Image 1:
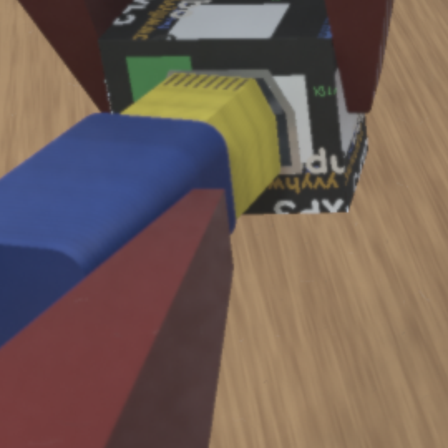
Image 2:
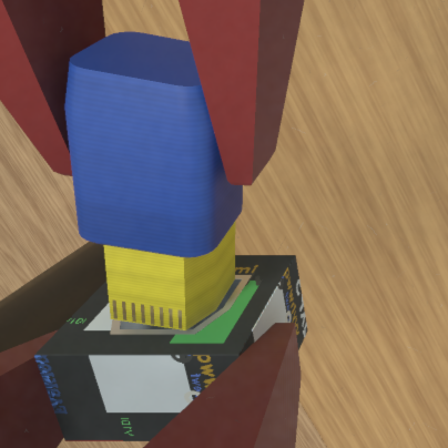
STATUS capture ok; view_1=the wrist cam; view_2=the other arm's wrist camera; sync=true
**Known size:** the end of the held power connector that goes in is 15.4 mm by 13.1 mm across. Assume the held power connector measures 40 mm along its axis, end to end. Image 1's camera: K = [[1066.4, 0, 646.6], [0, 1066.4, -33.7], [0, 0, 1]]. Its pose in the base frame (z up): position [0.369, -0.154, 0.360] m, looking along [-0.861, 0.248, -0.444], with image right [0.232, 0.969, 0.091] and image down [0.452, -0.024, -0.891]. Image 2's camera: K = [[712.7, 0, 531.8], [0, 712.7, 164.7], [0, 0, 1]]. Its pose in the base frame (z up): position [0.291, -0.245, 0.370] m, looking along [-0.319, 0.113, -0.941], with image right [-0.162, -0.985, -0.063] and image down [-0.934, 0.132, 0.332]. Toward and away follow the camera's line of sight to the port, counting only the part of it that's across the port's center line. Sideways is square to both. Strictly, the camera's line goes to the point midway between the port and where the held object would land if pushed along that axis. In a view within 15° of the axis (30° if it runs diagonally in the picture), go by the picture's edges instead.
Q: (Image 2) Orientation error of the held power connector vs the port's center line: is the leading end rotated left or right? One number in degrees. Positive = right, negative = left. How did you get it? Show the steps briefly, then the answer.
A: Leading end at x=168, y=298
30 mm back along its center line: x=161, y=125
If it were straight, that would be at x=122, y=116
The difference has a component of 34.9 px right
At about 8.24 px/mm, that's 34.9 / 8.24 = 4.2 mm
Its rear end leans asin(4.2 / 30) = 8° that way, so its leading end points left
Answer: -8
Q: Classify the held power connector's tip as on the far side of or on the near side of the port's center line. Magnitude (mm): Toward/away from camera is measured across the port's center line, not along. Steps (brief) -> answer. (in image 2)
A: Image 2: leading end at x=168, y=298, port at x=176, y=303
Image 1: leading end at x=220, y=120, port at x=226, y=123
Let g be the gap along the axis, d the offset away from image 2's camera, and s the offset to the right in image 2
s ≈ -0.9 mm
In image 2 it looks 1.1 mm out along the axis: 0.85 g + 0.52 d = 1.1
In image 1 it looks -0.8 mm across the axis (right is positive): 0.89 d - 0.46 s = -0.8
Solving: g = 2.1 mm, d = -1.4 mm
Answer: 1.4 mm to the near side
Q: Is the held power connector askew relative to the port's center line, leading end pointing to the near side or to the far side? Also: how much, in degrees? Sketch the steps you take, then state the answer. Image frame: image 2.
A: If it were straight, the held power connector would be seen about 59° from end-on
It's seen about 51° from end-on
Its rear end leans 59 - 51 = 8° to the near side, so its leading end points to the far side
Answer: 8° to the far side
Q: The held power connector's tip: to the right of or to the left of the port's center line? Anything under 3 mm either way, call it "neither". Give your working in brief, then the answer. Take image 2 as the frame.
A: Leading end at x=168, y=298, port at x=176, y=303
Gap along the axis ≈ 2.1 mm
Pushed straight in, it lands at x=171, y=309
Its miss has a component of 6.6 px left
Scale that way ≈ 7.2 px/mm
Offset = 6.6 / 7.2 = 0.9 mm
Answer: neither
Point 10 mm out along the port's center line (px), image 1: x=202, y=164
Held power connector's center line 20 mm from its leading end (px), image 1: x=132, y=200
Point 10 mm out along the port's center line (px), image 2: x=163, y=248
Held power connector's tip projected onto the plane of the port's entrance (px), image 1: x=225, y=113
